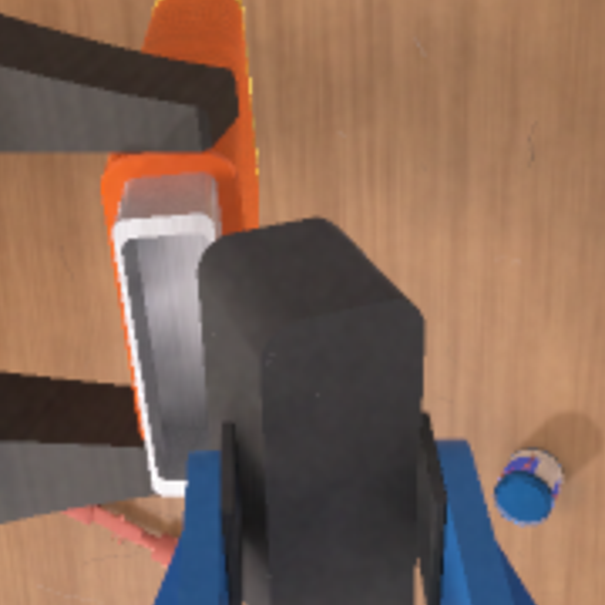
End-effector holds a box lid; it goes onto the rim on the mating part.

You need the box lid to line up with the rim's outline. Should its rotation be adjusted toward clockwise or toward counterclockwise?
It should be adjusted toward counterclockwise.

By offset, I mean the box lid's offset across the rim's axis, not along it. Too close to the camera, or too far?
Too close.

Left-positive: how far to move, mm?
13 mm

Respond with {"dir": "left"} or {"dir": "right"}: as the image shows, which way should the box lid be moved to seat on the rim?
{"dir": "left"}

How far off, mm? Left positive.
-13 mm

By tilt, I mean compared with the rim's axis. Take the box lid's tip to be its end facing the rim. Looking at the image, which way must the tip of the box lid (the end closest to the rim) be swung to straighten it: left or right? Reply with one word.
right

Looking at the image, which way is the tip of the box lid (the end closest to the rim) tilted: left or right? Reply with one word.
left
